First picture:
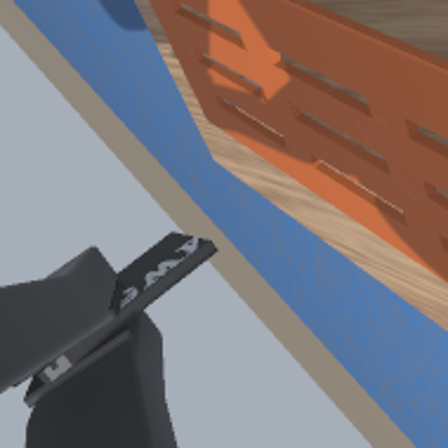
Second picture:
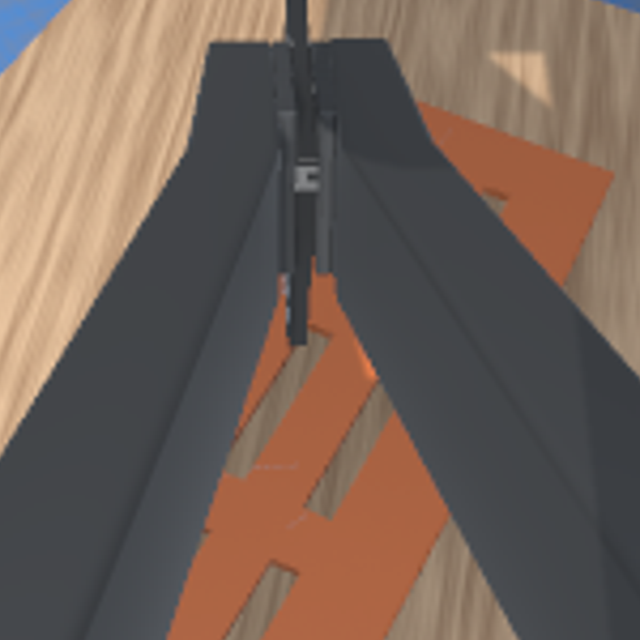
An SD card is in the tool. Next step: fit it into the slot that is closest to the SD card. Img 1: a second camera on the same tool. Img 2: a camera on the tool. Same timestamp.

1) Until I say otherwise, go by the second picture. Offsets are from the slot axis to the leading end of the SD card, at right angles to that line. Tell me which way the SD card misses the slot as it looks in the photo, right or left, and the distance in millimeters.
Right, 1.0 millimeters

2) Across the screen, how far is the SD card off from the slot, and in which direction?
1.0 mm to the right

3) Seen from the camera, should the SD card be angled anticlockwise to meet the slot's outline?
No
